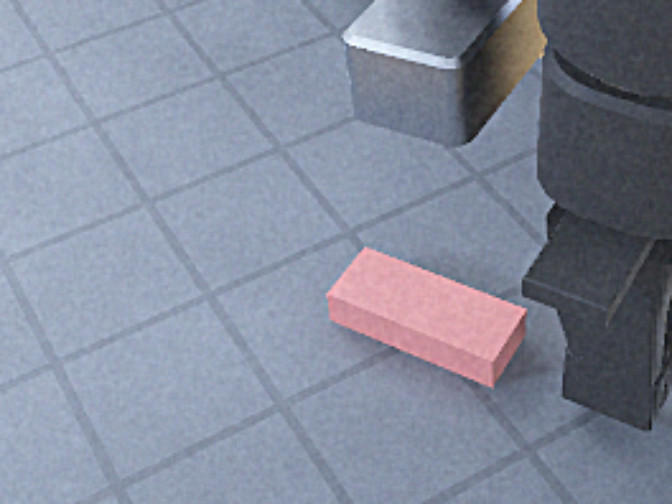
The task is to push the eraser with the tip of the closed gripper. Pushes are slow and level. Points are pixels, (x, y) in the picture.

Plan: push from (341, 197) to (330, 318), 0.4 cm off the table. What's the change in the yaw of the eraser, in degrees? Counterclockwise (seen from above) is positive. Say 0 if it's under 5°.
38
